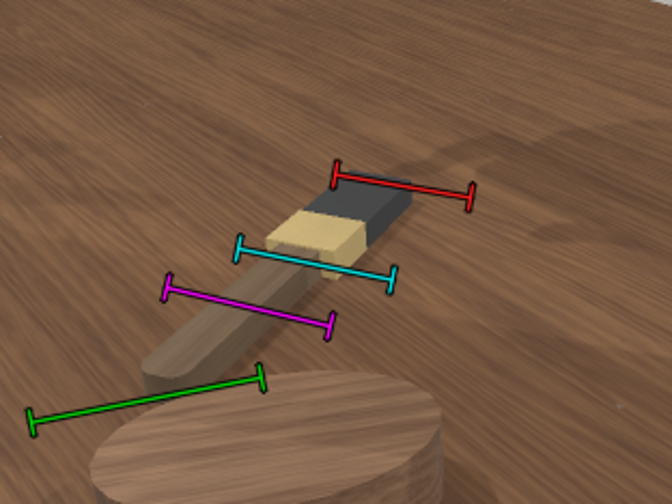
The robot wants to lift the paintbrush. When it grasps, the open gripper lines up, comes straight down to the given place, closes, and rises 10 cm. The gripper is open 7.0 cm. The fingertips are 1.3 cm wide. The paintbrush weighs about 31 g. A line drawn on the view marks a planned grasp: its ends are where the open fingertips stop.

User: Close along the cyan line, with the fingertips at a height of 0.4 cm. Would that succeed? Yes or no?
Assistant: Yes
